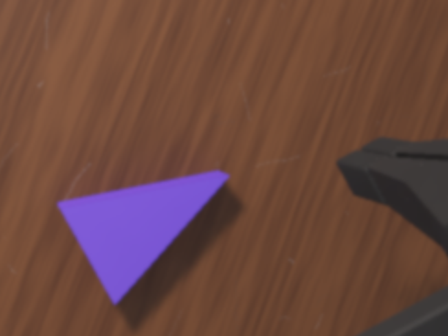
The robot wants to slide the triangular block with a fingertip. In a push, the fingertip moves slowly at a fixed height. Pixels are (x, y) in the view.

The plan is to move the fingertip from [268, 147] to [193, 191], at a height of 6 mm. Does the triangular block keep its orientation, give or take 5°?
Yes
